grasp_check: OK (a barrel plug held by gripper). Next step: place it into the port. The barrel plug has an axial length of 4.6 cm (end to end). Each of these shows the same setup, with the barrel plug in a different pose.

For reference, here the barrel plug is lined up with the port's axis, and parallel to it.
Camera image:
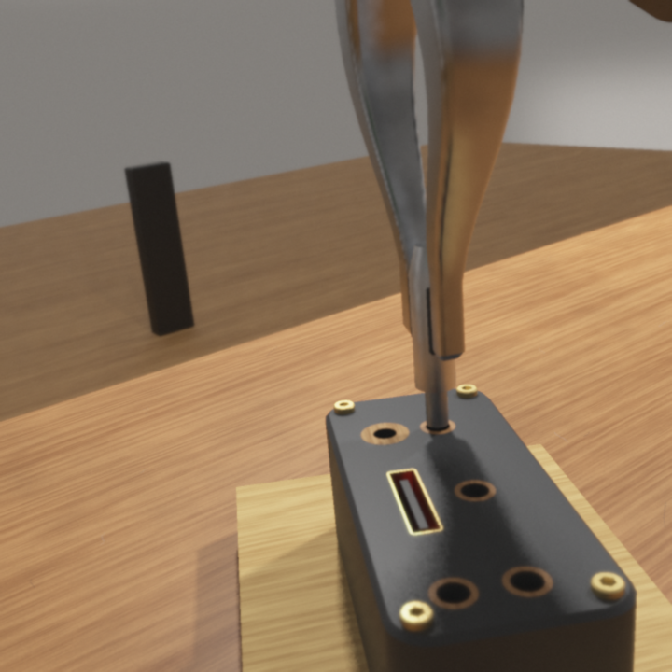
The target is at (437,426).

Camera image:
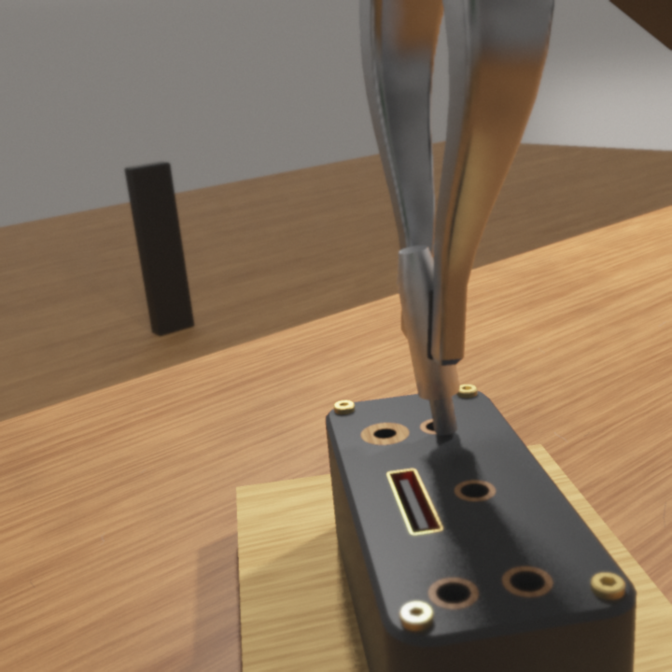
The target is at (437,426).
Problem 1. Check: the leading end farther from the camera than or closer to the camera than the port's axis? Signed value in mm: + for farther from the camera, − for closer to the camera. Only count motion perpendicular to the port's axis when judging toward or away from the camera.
-4.5

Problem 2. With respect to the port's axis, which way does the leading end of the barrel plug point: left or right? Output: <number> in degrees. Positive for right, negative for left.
7

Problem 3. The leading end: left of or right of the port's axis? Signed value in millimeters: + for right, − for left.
2.1

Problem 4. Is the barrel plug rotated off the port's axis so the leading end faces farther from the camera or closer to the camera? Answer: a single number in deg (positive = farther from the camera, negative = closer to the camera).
-1

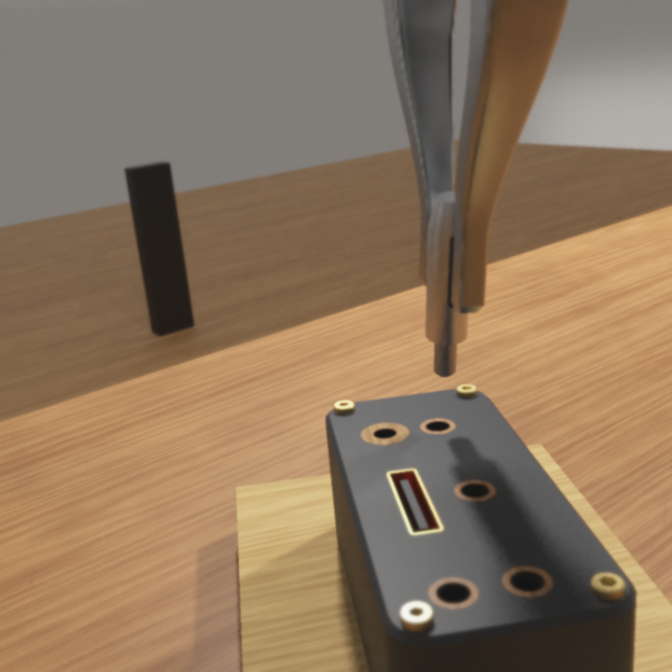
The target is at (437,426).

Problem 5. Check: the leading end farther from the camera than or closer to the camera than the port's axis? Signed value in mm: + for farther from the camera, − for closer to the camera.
4.2

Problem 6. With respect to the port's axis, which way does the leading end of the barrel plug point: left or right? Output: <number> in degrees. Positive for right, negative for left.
-4

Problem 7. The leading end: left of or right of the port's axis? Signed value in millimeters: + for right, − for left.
2.3

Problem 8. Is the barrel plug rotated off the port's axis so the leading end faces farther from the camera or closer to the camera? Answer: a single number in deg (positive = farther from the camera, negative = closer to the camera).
11

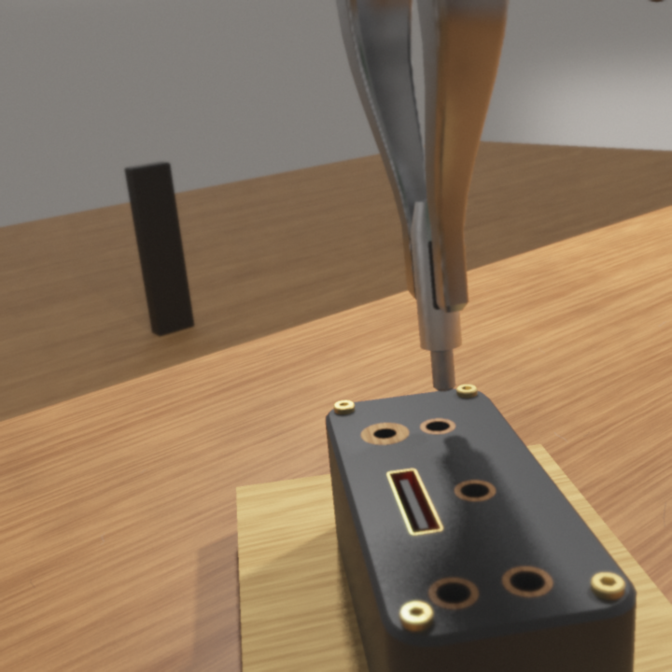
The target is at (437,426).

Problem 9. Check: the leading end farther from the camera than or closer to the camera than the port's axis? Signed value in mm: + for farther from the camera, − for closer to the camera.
1.5

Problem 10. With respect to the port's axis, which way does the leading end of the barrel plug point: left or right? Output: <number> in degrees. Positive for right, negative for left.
2

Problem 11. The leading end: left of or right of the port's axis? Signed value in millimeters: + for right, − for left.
2.1

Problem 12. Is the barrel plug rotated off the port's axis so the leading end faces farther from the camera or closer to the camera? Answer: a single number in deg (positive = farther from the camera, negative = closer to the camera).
-6

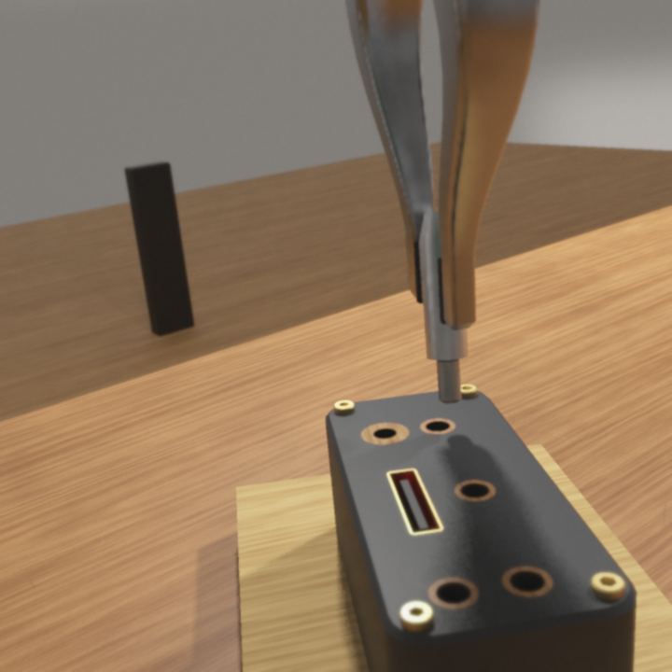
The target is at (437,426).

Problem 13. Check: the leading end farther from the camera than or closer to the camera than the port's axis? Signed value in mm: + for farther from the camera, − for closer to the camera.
-0.8

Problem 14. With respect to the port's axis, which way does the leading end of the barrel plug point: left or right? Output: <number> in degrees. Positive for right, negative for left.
1

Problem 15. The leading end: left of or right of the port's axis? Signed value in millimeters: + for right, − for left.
3.3

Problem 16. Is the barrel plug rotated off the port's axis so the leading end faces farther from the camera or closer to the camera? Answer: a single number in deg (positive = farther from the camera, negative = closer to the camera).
-12

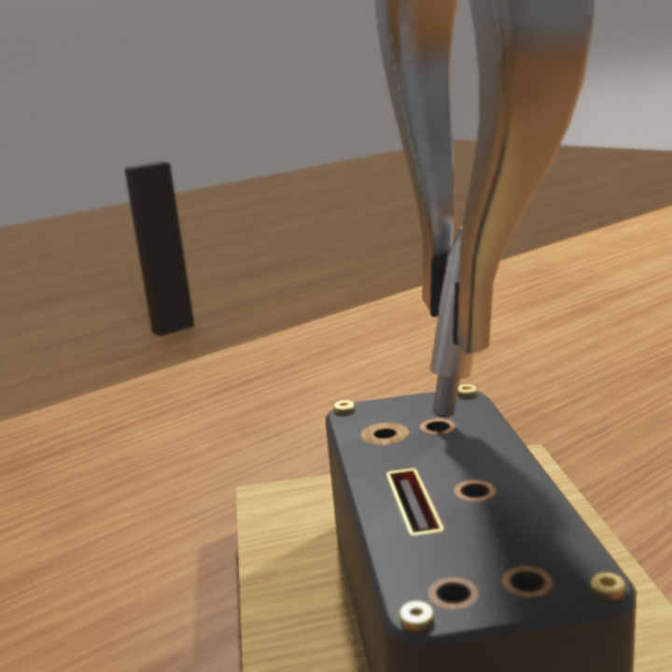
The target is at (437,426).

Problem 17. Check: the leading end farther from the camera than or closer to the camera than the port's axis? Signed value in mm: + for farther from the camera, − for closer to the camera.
0.6

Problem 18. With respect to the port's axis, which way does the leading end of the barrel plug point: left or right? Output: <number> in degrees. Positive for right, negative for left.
-12

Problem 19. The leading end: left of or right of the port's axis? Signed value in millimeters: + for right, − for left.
1.3

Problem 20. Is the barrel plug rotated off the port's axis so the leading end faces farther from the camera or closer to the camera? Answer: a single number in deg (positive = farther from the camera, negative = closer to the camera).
-6

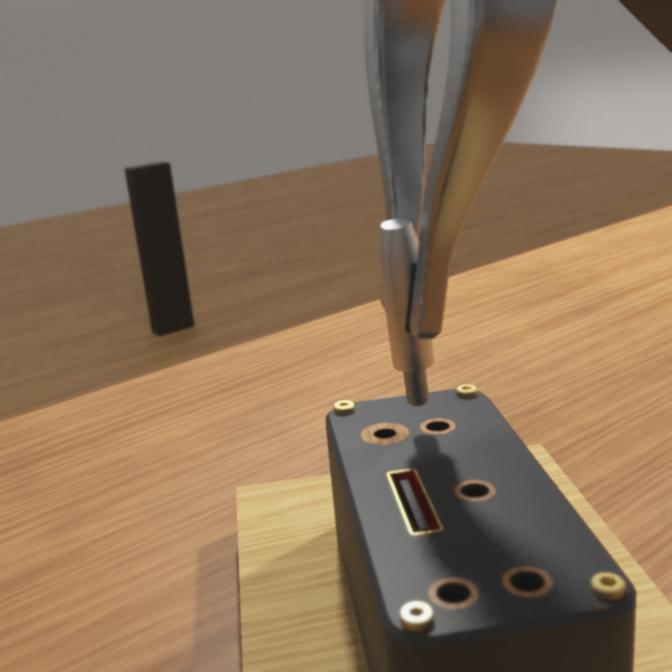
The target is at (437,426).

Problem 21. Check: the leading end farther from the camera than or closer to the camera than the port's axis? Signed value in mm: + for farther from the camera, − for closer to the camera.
0.5

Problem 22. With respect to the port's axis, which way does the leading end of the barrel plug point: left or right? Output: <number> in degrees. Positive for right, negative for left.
3

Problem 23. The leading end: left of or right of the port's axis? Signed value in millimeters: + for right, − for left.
-4.4

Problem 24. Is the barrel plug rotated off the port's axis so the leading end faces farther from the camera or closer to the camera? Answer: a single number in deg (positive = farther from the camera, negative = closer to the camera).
6
